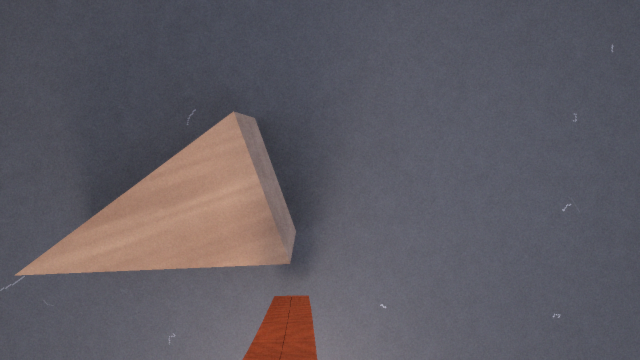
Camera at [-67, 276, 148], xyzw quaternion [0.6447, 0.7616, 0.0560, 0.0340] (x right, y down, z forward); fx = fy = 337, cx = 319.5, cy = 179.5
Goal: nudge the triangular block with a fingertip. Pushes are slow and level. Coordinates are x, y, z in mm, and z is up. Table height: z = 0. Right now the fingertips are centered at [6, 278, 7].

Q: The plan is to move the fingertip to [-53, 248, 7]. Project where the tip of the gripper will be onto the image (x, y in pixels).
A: [241, 158]

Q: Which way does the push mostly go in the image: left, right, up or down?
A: up

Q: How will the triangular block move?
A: It slides, and turns counterclockwise by about 50° (seen from above).

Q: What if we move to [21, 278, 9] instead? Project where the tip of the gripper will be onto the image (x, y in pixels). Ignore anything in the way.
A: [286, 338]

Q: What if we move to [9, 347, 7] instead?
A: [442, 331]
